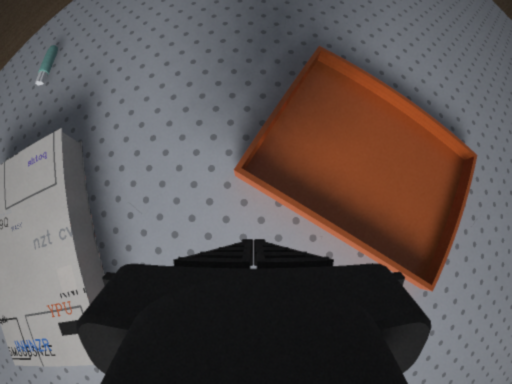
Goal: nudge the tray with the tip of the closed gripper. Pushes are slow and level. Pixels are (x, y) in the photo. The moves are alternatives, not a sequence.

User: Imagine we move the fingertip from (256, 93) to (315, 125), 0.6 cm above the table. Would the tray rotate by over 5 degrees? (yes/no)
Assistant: no

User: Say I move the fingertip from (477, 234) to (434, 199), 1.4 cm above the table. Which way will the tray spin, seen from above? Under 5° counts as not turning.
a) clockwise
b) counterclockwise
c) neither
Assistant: c

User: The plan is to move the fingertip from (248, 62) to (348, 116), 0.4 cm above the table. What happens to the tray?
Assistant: It slides, and turns clockwise by about 10° (seen from above).

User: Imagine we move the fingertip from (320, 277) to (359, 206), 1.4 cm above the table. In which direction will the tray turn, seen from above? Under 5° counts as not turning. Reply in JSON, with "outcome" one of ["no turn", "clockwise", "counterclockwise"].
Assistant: {"outcome": "no turn"}

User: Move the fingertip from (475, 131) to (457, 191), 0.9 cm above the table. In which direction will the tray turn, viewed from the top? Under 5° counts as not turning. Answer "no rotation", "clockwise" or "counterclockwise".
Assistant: clockwise

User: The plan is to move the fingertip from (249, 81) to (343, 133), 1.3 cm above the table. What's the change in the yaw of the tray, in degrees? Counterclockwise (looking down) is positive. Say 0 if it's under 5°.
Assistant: 0
